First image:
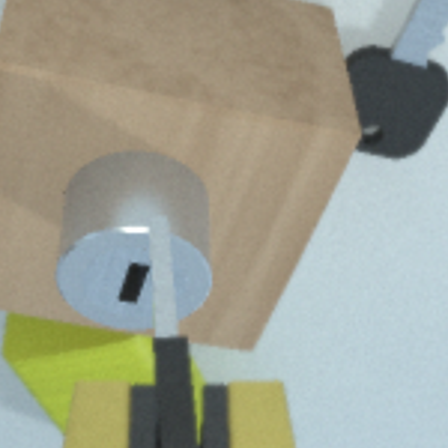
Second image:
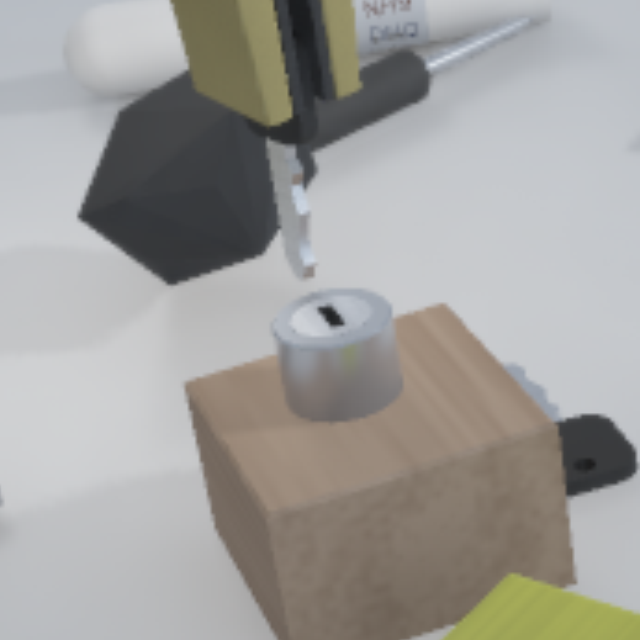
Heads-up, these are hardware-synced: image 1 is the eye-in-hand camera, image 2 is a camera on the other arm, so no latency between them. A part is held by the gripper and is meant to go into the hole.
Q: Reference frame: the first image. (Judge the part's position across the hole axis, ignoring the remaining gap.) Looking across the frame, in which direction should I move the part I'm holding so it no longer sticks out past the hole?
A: To the left.

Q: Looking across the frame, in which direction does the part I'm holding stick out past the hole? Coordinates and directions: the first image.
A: To the right.

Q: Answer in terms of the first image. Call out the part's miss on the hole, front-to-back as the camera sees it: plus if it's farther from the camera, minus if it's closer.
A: -12.3 mm

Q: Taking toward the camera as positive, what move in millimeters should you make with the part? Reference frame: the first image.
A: -12.3 mm

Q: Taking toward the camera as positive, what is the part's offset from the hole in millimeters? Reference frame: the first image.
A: 12.3 mm

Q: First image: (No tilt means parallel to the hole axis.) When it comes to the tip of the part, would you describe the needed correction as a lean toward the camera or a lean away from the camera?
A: Toward

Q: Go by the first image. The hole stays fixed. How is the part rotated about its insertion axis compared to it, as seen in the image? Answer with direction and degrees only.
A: counterclockwise 15 degrees

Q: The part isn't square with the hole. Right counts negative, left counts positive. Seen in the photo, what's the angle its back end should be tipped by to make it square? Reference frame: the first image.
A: 3°

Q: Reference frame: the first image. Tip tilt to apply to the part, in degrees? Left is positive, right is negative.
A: -3°

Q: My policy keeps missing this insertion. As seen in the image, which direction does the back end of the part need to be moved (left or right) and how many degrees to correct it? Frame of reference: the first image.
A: Left, 3 degrees
